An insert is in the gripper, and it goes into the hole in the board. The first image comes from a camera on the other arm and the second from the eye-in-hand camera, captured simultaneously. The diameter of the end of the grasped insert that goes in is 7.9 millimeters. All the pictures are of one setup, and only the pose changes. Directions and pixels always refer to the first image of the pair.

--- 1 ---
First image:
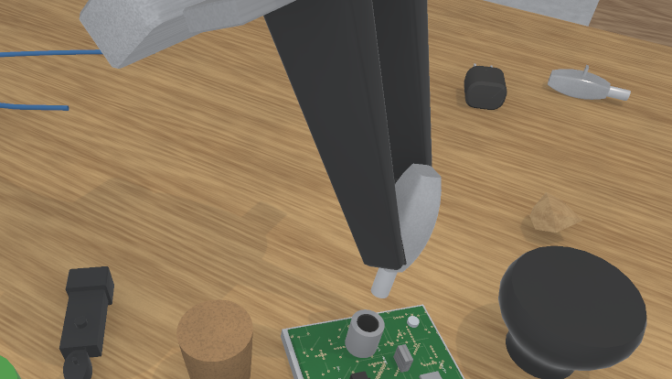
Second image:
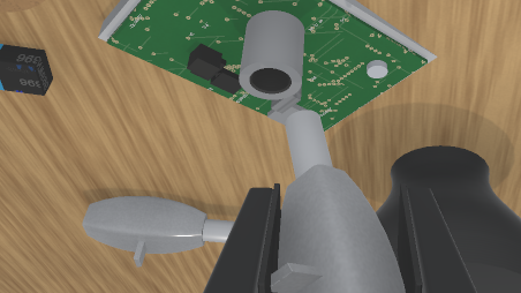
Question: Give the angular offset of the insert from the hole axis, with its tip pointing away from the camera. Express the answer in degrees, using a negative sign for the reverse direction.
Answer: -13
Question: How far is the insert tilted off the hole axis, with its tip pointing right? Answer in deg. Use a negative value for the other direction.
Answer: -2
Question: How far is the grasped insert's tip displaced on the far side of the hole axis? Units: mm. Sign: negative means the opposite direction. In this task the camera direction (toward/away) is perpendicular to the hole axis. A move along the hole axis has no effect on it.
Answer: 8.1
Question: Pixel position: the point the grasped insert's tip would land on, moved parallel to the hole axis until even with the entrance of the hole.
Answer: (373, 309)

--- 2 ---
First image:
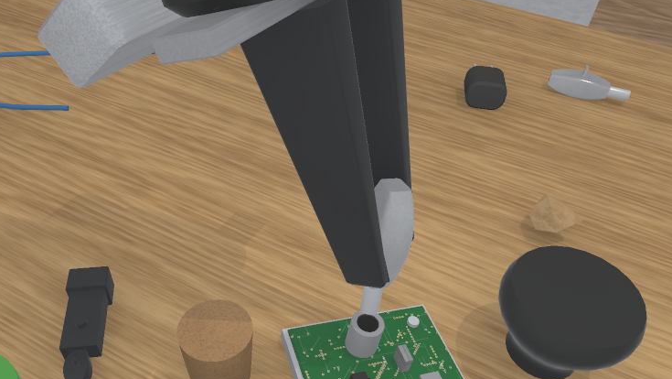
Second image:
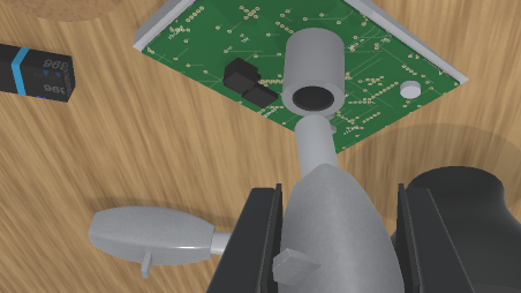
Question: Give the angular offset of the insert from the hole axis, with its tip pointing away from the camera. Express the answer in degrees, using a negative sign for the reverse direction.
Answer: -11
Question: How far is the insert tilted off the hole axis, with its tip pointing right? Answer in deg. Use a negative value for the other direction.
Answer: 5
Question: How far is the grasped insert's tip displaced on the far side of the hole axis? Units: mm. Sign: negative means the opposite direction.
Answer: 0.3
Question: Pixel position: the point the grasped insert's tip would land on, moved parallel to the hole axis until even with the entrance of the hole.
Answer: (365, 321)

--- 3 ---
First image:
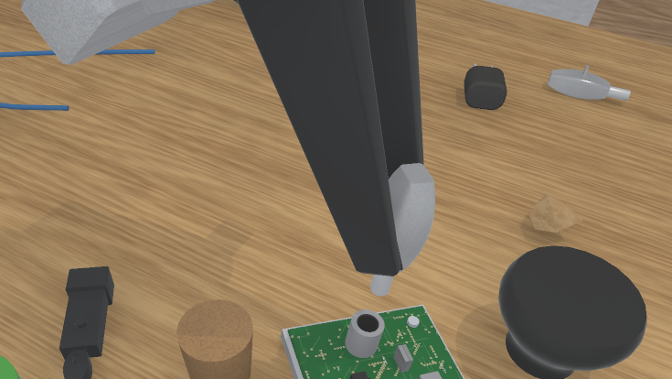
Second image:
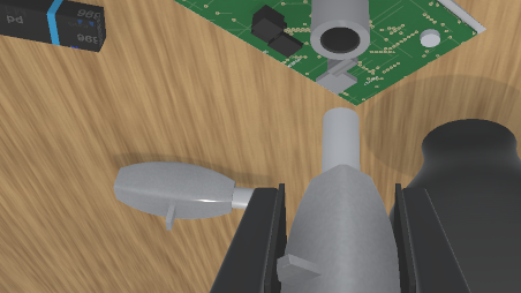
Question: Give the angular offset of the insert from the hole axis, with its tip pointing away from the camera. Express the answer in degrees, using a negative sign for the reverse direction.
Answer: 0
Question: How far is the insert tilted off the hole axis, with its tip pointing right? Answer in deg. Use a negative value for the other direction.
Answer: 0
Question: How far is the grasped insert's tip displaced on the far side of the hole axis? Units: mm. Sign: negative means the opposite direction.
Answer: 0.2
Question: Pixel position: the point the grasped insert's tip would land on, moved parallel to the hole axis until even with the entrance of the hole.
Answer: (368, 322)
